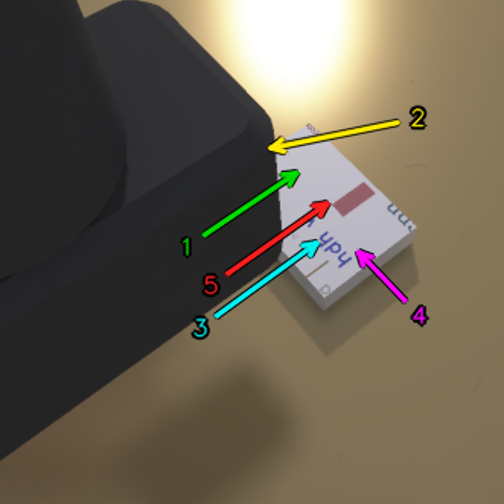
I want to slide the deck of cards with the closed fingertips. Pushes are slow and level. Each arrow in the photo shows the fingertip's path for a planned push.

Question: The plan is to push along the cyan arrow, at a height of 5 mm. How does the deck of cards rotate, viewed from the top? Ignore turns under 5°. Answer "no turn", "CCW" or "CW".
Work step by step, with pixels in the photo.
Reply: The push goes from [216, 315] to [316, 243].
In the photo, it goes mostly right.
The center of mass is at [316, 211].
The push's line passes below the center of mass.
Pushing right, below the center of mass, turns it counterclockwise.
Answer: CCW
